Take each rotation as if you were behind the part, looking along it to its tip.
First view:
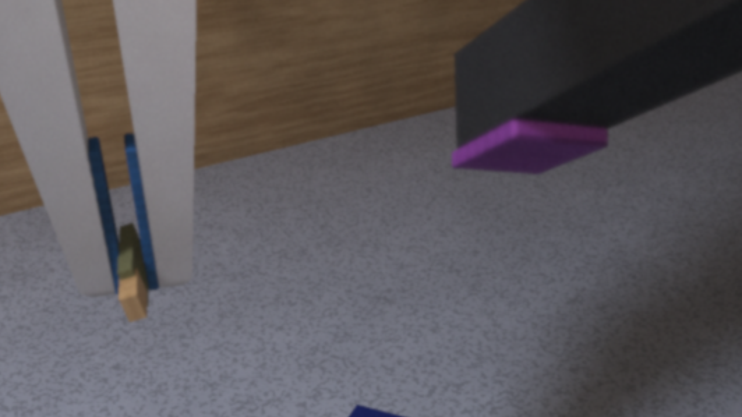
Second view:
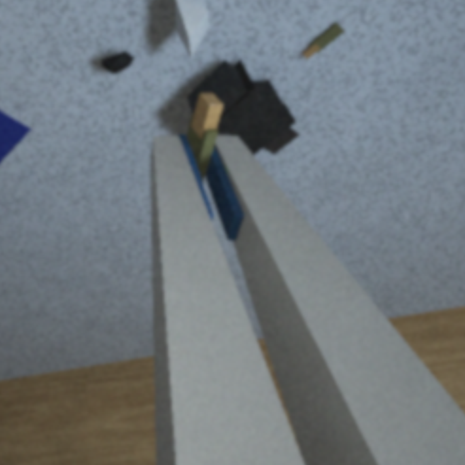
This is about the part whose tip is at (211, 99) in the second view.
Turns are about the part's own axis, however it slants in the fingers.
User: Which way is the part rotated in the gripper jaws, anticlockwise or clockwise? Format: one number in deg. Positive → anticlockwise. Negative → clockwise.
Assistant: -12

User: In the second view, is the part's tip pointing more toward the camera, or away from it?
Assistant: Toward

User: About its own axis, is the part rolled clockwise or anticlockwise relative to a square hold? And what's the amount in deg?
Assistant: Clockwise, 12 deg
